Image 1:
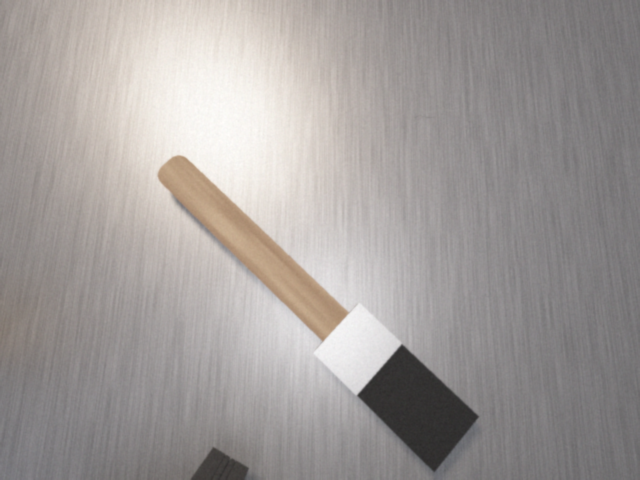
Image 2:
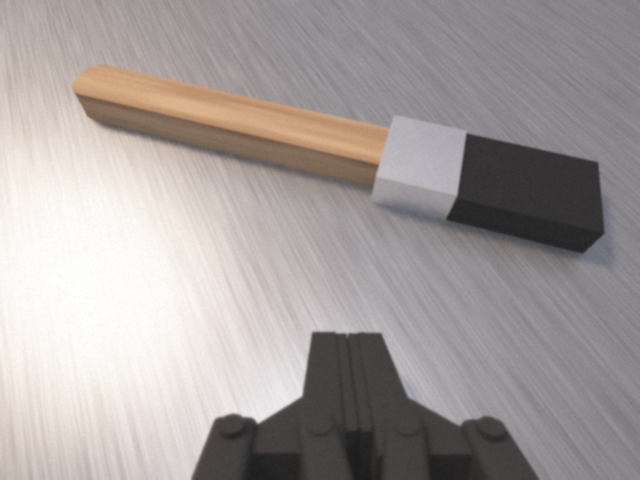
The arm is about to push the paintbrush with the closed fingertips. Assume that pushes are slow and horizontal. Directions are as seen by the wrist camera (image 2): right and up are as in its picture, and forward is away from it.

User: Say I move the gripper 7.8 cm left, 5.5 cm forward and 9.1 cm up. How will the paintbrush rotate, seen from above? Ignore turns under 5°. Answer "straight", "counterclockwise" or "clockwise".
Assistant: clockwise
